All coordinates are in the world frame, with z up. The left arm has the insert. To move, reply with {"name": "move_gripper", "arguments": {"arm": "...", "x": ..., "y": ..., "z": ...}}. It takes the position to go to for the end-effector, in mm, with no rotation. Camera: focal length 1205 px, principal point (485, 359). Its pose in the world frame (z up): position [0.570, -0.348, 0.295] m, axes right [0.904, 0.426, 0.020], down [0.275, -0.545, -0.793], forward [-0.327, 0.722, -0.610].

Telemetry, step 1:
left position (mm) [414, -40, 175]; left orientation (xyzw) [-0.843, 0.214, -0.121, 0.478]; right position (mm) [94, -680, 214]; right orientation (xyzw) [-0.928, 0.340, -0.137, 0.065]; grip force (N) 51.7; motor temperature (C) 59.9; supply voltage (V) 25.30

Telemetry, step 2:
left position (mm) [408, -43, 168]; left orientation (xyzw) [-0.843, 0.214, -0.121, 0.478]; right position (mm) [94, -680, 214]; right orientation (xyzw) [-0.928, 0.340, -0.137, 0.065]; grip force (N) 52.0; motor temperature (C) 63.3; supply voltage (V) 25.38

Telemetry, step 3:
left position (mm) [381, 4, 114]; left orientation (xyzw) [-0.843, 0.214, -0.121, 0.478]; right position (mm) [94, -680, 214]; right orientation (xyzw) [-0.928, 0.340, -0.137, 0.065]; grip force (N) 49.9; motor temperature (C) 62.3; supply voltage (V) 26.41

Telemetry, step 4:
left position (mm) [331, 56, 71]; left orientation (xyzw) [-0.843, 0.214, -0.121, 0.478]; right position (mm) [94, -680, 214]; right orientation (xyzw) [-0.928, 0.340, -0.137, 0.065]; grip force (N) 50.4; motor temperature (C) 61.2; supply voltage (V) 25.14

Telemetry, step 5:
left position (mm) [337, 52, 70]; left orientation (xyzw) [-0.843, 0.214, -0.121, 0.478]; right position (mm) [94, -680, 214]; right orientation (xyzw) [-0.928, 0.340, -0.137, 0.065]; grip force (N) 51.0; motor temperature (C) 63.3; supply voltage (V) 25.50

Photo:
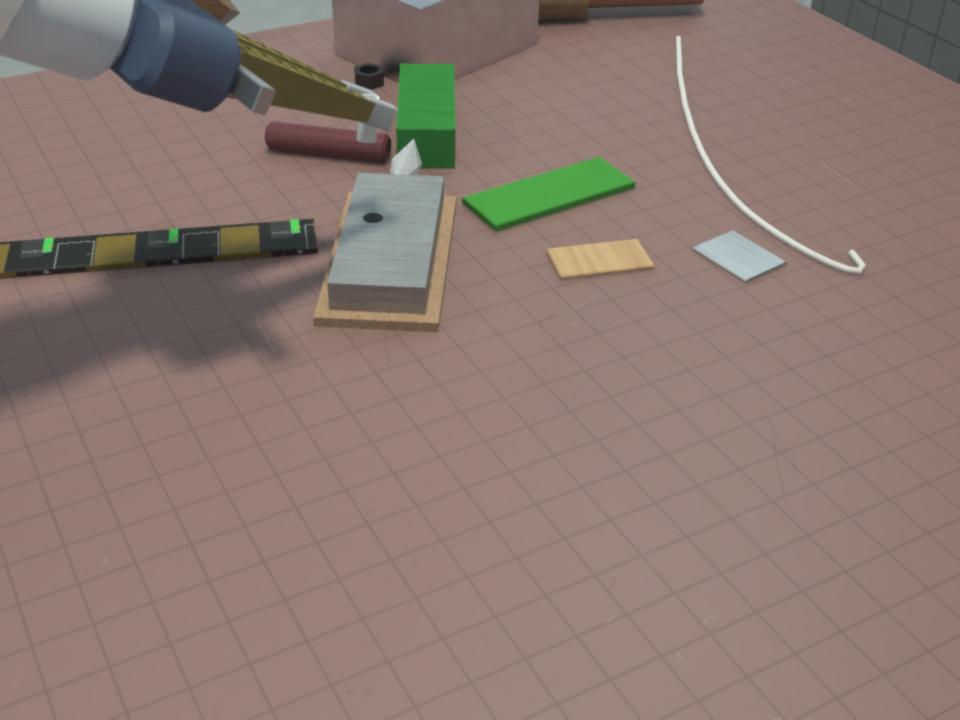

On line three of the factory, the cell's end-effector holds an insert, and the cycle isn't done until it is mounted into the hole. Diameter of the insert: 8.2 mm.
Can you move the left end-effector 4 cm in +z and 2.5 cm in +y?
{"name": "move_gripper", "arguments": {"arm": "left", "x": 337, "y": 77, "z": 110}}
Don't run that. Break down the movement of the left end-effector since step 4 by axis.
[6, -4, -1]
